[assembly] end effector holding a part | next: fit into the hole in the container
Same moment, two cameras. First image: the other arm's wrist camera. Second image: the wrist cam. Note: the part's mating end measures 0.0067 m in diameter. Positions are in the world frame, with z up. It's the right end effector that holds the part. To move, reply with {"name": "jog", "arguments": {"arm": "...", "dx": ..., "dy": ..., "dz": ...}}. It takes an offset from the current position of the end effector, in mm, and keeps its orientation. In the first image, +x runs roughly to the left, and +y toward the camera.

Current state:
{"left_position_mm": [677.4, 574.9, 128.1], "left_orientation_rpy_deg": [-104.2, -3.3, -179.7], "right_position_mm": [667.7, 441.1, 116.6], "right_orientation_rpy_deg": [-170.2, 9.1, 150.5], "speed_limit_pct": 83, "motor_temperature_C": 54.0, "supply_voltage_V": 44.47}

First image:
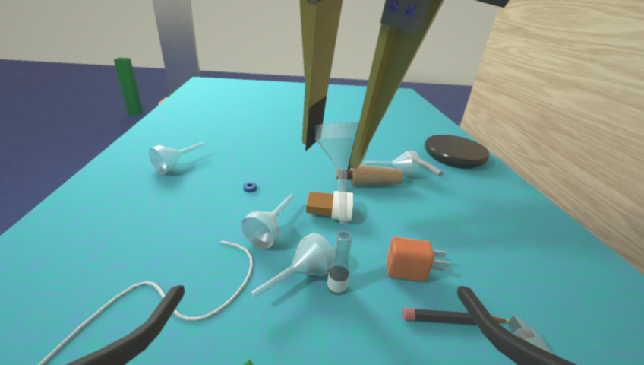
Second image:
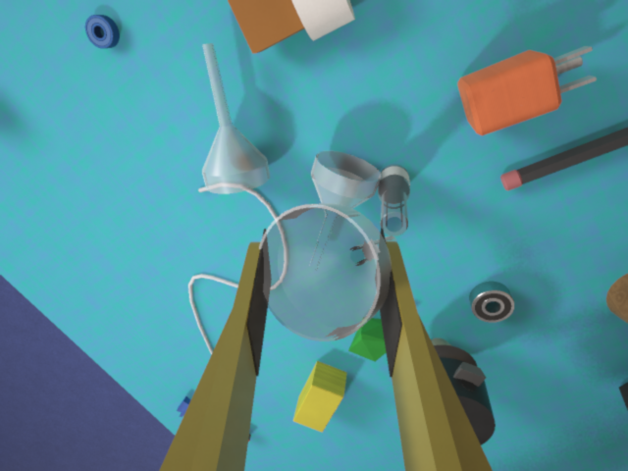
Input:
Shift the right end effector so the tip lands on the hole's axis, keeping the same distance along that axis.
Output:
{"name": "jog", "arguments": {"arm": "right", "dx": -2.0, "dy": -1.2, "dz": 0.0}}
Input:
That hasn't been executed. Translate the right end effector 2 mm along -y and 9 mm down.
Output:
{"name": "jog", "arguments": {"arm": "right", "dx": 0.0, "dy": -2.0, "dz": -9.0}}
